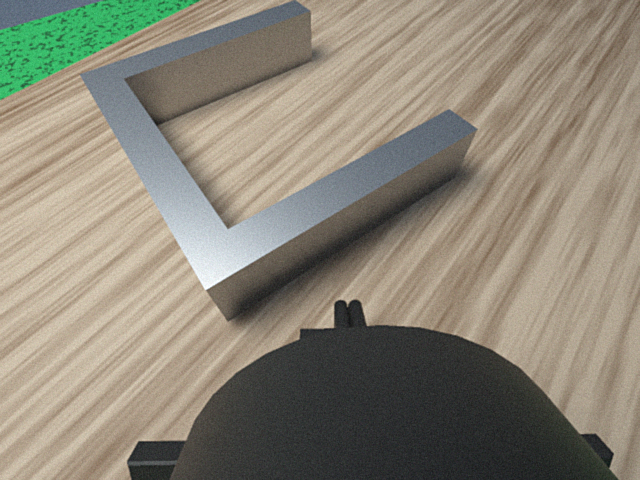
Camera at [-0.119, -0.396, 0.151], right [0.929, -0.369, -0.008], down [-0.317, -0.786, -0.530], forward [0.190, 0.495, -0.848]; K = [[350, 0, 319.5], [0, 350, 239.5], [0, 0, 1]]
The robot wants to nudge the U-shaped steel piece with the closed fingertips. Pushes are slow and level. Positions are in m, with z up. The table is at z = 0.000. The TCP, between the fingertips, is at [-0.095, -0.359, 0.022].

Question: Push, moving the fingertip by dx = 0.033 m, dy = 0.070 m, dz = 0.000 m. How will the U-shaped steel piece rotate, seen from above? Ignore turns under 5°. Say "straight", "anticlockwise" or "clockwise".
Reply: anticlockwise

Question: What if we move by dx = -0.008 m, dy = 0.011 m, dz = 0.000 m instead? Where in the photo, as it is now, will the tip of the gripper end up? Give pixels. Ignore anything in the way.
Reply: [318, 305]

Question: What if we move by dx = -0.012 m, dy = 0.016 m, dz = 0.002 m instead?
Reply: [303, 297]

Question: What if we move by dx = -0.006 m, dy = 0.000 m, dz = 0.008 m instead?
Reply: [332, 322]

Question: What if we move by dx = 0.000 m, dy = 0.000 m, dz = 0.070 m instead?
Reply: [367, 214]
